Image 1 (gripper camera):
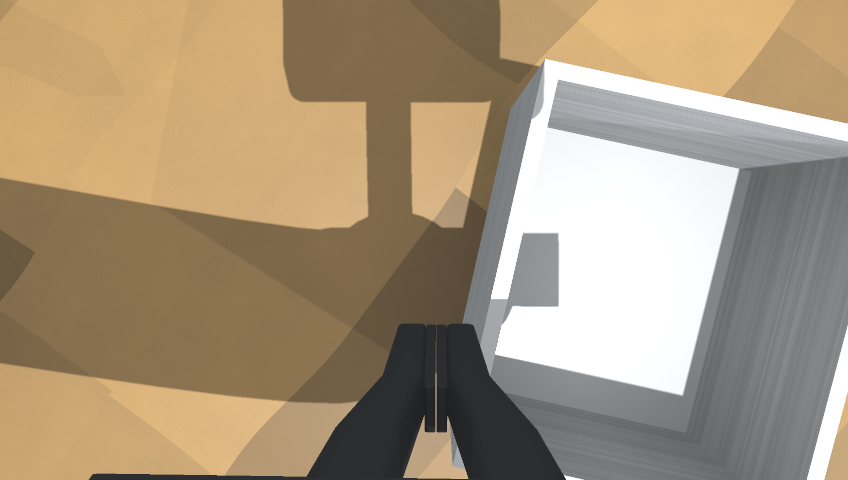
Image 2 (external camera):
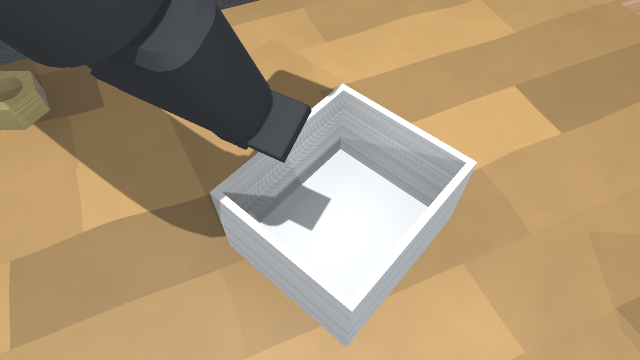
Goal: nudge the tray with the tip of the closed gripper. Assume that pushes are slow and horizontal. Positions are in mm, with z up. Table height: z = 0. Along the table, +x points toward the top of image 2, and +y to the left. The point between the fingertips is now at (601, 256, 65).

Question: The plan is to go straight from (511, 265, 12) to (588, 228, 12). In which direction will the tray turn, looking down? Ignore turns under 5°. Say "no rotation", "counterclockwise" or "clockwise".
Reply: clockwise
